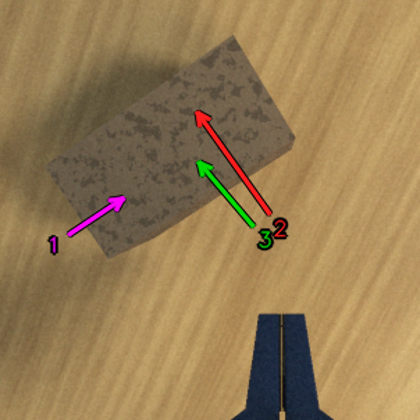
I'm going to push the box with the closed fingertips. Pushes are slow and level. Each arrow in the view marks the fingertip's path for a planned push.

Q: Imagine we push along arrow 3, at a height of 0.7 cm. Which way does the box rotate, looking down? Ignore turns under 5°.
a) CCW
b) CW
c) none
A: c
